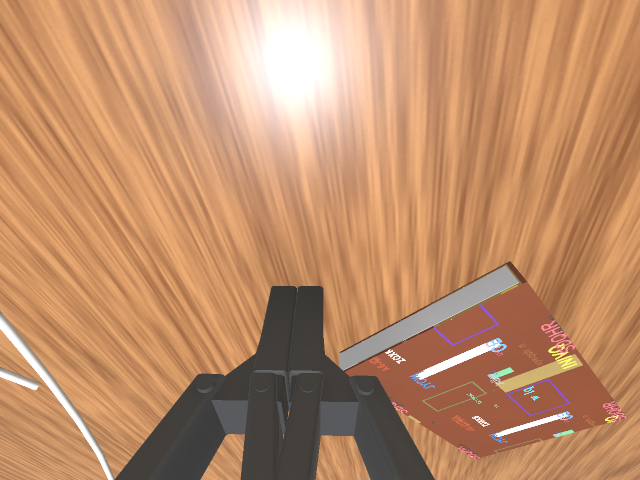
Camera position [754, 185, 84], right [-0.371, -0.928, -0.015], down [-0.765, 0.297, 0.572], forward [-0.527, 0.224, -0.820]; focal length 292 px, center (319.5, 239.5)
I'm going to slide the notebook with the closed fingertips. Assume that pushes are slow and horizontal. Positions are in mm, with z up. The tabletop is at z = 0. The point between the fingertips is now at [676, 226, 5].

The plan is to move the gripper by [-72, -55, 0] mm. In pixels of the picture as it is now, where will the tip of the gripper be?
[463, 375]

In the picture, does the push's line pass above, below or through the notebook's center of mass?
Through it

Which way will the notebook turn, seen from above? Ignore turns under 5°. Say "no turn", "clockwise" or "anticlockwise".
no turn

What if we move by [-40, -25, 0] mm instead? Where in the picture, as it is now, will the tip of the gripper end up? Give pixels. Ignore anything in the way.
[385, 351]
